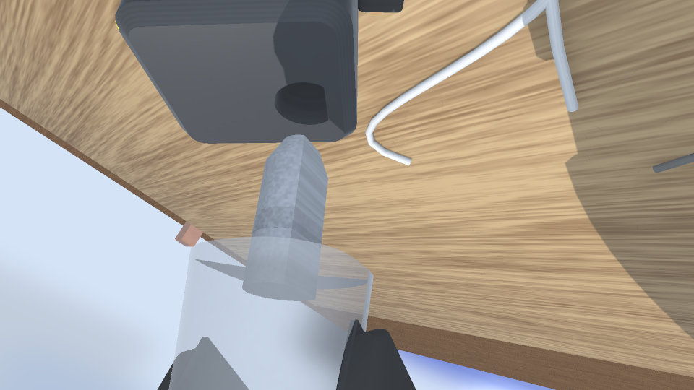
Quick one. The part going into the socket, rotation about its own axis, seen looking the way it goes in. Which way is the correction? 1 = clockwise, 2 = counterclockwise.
1
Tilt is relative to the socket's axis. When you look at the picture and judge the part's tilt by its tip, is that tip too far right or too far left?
The tip is too far right.
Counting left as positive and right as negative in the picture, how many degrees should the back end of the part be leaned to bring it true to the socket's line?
-2.6°
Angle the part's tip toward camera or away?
away
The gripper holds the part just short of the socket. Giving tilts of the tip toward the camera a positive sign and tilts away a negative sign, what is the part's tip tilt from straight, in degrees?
+2.6°
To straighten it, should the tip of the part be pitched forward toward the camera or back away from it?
The tip should be pitched back away from the camera.
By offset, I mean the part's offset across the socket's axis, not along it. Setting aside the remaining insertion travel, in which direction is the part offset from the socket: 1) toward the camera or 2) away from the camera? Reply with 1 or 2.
1
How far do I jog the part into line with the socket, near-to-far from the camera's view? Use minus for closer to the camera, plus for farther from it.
+4.7 mm
